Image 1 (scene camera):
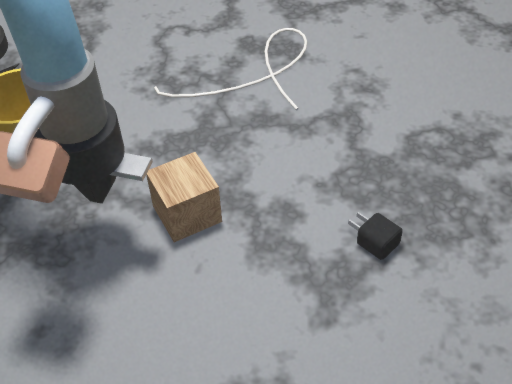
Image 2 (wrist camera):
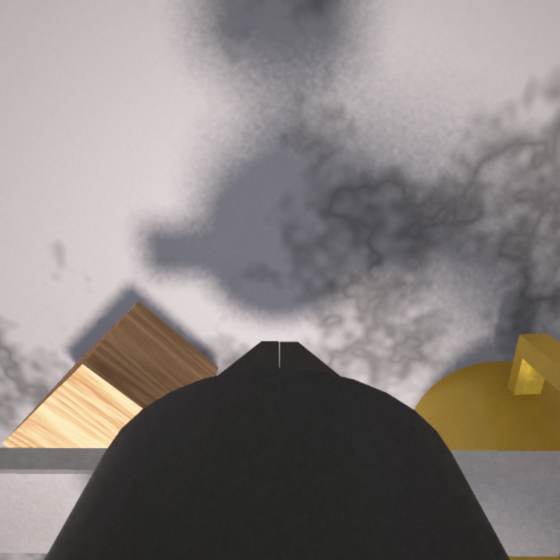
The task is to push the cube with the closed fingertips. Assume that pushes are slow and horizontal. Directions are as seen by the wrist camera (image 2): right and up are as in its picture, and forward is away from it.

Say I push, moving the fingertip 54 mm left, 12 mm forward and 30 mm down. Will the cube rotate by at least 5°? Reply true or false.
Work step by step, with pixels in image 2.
The push goes from [279, 349] to [138, 420].
In image 2, it goes mostly left.
The center of mass is at [126, 399]. Projected to the push's height, it's at [104, 437].
The push's line passes through the center of mass.
Pushing left, through the center of mass, slides it with almost no turn.
Answer: false

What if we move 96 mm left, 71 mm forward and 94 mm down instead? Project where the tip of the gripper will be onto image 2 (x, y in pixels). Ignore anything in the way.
[105, 494]

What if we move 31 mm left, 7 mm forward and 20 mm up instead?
[197, 292]

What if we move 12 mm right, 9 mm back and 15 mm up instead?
[315, 309]

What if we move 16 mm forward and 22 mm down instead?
[278, 398]

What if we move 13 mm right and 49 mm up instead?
[315, 210]

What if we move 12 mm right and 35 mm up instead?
[312, 250]

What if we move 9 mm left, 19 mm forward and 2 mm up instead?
[256, 335]
